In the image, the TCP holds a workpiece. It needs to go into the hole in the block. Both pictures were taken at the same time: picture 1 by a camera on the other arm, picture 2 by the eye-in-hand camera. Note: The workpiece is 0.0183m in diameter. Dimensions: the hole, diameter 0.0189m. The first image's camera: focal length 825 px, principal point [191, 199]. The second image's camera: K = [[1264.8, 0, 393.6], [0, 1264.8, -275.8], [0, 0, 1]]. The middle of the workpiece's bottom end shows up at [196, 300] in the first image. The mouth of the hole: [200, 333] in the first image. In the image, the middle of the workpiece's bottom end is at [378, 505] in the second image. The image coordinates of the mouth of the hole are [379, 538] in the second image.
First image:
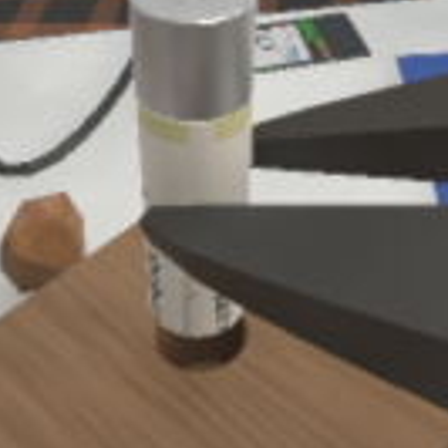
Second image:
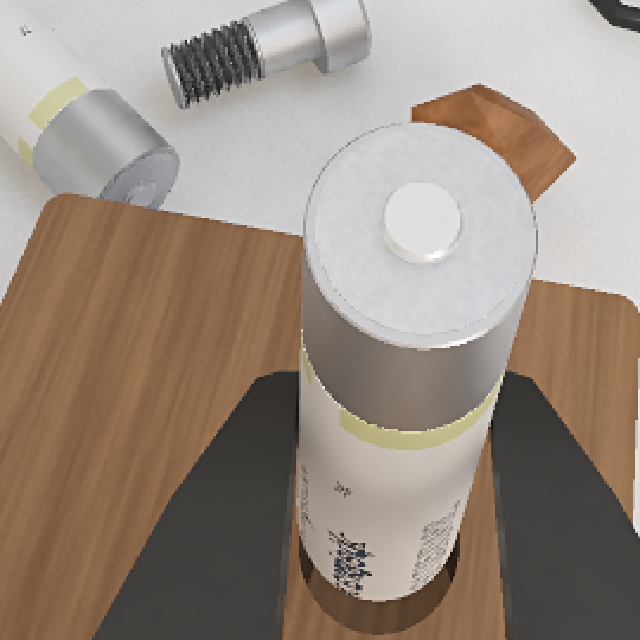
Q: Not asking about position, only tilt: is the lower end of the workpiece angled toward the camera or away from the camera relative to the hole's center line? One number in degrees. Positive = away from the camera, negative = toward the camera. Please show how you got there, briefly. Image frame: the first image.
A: Lower end at [196, 300]
50 mm back along its center line: [194, 79]
If it were straight, that would be at [171, 83]
The difference has a component of 2.3 px away from the camera
At about 3.64 px/mm, that's 2.3 / 3.64 = 0.6 mm
Its top leans asin(0.6 / 50) = 1° that way, so its lower end points toward the camera
Answer: -1
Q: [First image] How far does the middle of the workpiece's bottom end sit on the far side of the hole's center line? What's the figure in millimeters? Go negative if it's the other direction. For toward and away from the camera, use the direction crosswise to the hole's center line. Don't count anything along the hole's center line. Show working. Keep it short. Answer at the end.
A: The first image: lower end at [196, 300], hole at [200, 333]
The second image: lower end at [378, 505], hole at [379, 538]
Let g be the gap along the axis, d the offset away from the first image's camera, and s the offset to the right in the first image
s ≈ -0.1 mm
In the first image it looks 6.3 mm out along the axis: 0.63 g + 0.78 d = 6.3
In the second image it looks 0.0 mm across the axis (right is positive): 0.78 d + 0.63 s = 0.0
Solving: g = 9.9 mm, d = 0.1 mm
Answer: +0.1
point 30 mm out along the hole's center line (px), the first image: [188, 225]
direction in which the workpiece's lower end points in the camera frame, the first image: [0.01, 0.76, 0.65]
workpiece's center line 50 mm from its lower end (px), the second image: [408, 309]
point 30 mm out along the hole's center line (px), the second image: [378, 429]
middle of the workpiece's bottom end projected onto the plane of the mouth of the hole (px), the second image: [378, 537]
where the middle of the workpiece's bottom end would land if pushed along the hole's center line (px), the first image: [200, 333]
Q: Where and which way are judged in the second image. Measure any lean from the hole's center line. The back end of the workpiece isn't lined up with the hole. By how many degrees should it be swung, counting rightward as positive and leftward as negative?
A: -3°
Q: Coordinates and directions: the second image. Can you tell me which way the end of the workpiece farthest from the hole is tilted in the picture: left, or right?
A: Right
